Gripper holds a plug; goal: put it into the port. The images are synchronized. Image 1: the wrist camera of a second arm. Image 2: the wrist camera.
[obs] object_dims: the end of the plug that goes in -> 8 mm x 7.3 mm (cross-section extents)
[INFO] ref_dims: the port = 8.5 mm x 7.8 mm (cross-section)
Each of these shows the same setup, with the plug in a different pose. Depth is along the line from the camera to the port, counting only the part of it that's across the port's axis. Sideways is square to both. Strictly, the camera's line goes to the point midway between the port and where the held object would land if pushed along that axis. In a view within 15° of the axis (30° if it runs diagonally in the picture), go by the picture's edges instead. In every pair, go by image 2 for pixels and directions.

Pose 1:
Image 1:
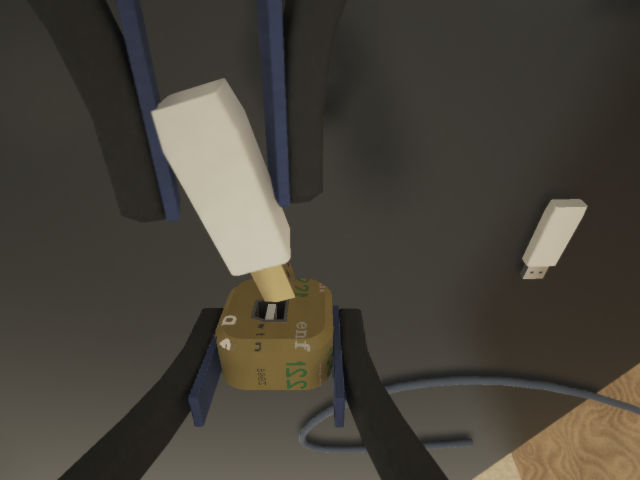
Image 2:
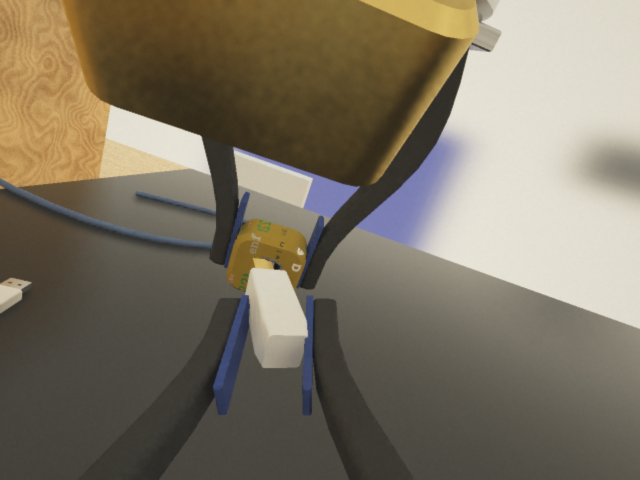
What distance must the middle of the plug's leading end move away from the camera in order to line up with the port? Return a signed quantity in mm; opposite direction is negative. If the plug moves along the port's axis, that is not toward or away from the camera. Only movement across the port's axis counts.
7.8
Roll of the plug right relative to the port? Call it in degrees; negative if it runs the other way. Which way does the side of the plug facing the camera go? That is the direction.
-4
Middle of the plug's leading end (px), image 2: (260, 268)
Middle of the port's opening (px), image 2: (269, 269)

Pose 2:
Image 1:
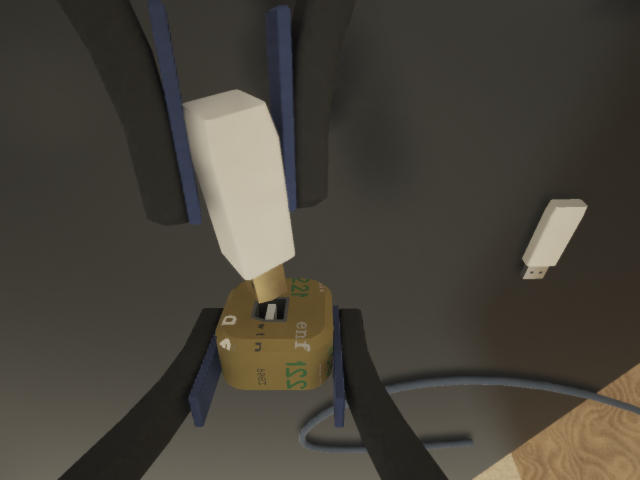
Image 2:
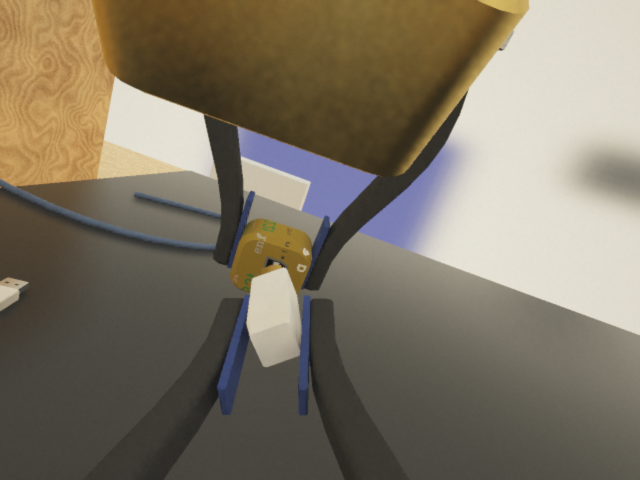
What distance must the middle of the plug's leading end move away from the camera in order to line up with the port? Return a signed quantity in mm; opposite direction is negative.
4.3
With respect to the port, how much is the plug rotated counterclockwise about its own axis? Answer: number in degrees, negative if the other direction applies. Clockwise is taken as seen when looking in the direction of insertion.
37
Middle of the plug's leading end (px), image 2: (274, 274)
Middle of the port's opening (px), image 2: (274, 269)

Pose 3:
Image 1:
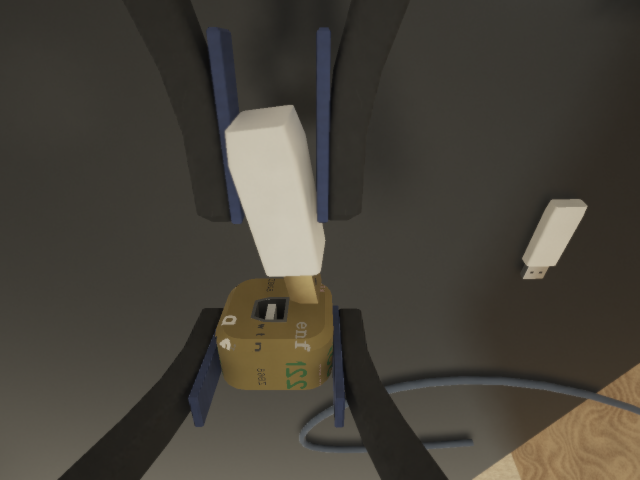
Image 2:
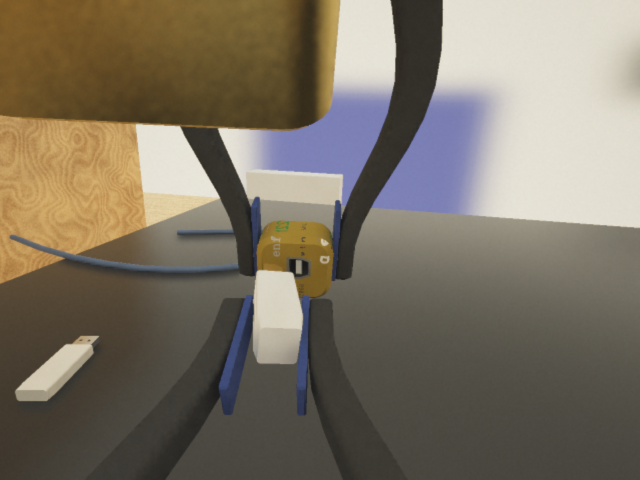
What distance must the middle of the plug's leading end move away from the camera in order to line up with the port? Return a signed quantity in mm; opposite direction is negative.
0.4
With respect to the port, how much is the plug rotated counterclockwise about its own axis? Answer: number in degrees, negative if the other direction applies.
-7
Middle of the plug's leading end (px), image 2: (271, 273)
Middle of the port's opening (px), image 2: (298, 268)

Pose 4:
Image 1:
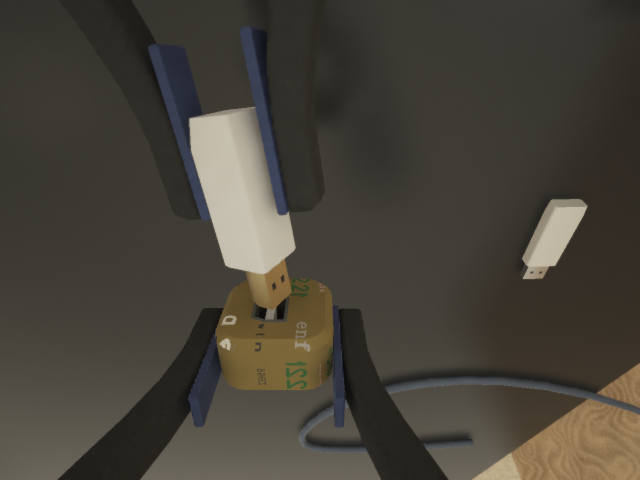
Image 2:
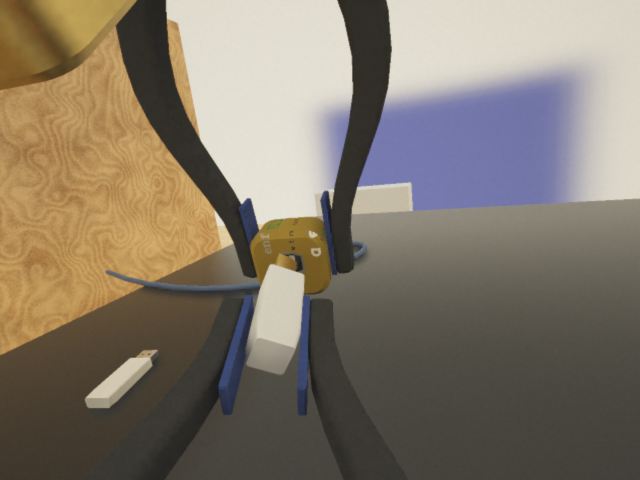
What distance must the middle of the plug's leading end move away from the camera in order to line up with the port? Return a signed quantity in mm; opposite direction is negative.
2.0
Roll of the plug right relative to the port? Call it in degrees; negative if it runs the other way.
30
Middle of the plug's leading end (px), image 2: (284, 264)
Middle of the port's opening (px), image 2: (292, 263)
